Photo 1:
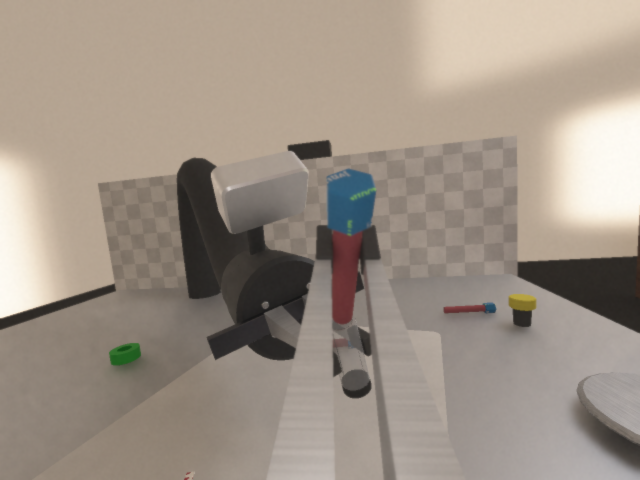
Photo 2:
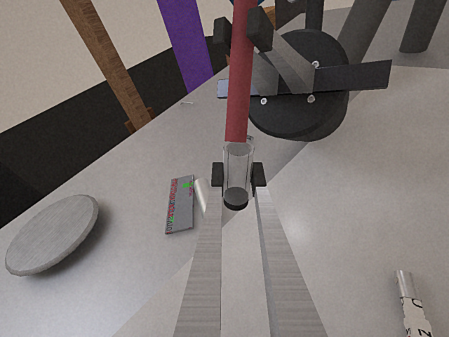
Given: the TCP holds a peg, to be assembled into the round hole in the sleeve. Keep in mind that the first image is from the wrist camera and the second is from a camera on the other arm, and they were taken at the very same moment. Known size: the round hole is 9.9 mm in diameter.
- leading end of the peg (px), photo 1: [342, 314]
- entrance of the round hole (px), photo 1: [340, 322]
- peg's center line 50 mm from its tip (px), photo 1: [347, 235]
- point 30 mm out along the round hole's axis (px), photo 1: [324, 261]
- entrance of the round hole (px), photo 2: [238, 148]
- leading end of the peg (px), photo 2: [235, 141]
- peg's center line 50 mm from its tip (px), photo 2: [244, 18]
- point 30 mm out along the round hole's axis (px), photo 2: [242, 78]
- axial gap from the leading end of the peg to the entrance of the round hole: 3.2 mm
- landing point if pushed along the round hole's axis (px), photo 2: [235, 147]
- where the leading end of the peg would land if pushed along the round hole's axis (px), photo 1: [343, 320]
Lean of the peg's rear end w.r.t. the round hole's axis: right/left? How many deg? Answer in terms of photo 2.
right, 1°
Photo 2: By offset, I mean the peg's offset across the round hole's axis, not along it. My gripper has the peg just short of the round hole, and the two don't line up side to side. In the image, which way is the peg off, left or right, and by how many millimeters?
Left, 1.7 mm
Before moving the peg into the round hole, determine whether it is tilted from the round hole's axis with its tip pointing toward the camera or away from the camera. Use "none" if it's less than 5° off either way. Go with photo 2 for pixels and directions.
toward
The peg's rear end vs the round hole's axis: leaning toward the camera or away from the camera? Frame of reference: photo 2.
away
